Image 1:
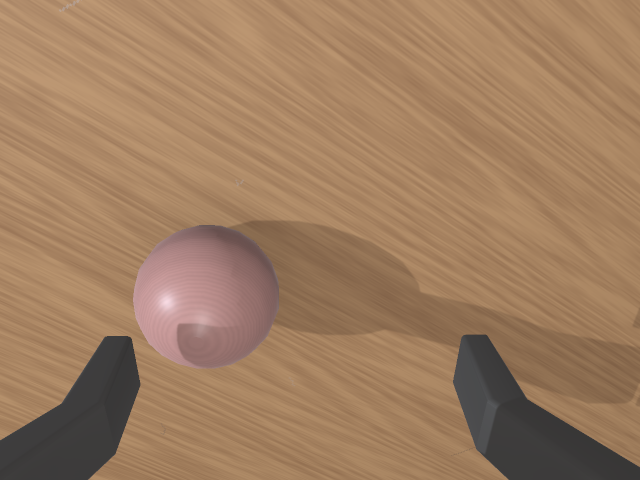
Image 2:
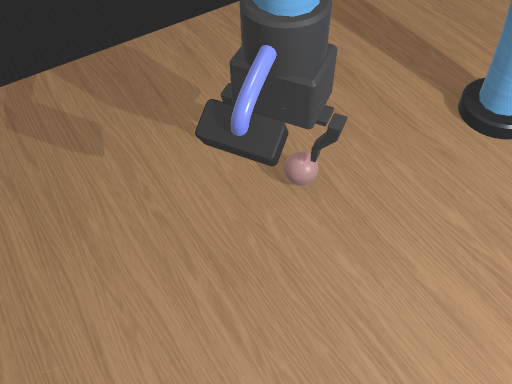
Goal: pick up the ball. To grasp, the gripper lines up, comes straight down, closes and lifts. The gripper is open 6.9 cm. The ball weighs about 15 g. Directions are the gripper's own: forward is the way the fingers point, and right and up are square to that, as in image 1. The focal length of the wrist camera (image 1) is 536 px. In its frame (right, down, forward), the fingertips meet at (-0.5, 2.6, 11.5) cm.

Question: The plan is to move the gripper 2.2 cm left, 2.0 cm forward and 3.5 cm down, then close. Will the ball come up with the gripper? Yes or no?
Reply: No
